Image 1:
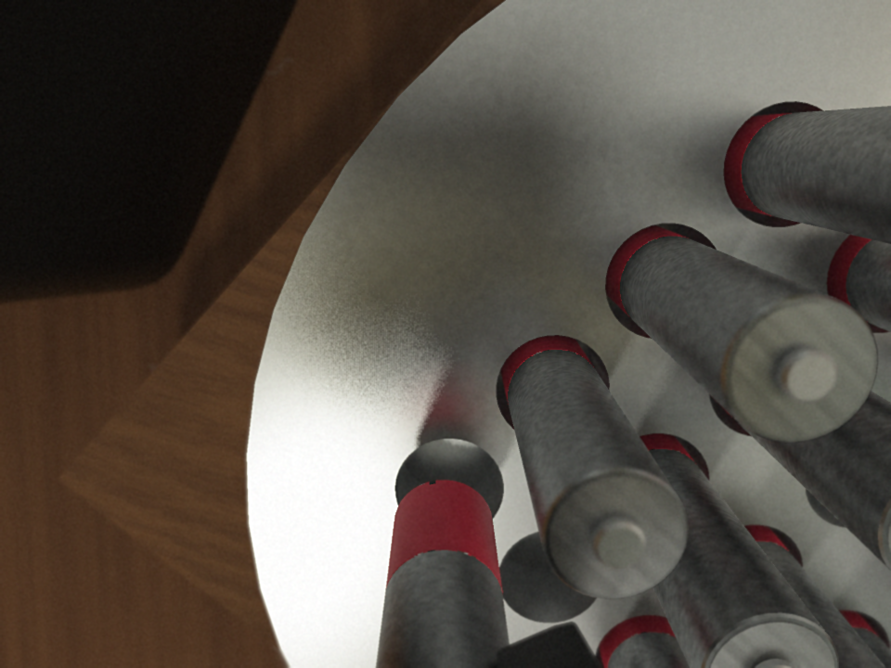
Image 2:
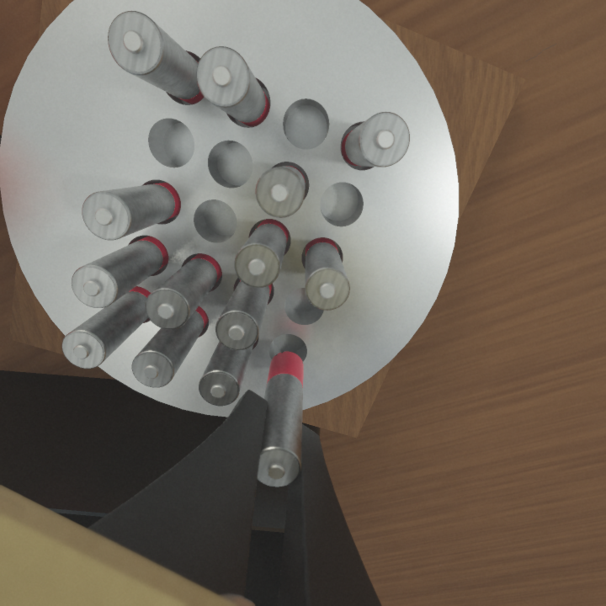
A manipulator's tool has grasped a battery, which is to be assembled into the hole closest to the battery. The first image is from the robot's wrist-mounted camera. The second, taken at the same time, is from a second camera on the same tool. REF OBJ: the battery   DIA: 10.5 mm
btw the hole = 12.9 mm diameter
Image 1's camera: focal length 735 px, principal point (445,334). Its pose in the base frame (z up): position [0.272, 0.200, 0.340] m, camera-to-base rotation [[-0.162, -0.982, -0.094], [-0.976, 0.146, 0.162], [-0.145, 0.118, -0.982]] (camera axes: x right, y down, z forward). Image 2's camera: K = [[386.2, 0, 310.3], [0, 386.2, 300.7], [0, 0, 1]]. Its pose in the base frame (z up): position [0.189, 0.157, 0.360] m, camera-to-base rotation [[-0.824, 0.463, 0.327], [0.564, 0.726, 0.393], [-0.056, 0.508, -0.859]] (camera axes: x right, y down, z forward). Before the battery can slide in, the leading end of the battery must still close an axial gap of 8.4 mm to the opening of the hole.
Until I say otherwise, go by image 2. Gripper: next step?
It's lined up and straight, so guide it straight in.
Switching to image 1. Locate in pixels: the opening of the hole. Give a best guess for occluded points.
(449,489)
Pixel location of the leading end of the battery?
(443,523)
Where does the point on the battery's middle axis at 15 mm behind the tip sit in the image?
(443,611)
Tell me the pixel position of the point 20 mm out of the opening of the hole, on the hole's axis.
(450,591)
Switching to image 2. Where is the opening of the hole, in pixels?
(288,351)
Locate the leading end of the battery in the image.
(286,365)
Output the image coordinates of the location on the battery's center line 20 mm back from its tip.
(283,402)
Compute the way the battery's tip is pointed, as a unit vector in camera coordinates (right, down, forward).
[-0.01, -0.33, 0.94]
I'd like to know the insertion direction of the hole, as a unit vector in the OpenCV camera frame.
[-0.01, -0.34, 0.94]
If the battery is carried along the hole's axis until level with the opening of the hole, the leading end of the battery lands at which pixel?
(288,353)
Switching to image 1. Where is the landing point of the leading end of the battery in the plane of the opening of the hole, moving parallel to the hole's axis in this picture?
(443,487)
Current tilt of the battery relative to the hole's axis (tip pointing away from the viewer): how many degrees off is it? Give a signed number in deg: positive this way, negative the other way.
0.0
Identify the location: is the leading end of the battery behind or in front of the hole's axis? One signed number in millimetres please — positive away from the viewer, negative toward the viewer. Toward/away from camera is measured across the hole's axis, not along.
-0.3
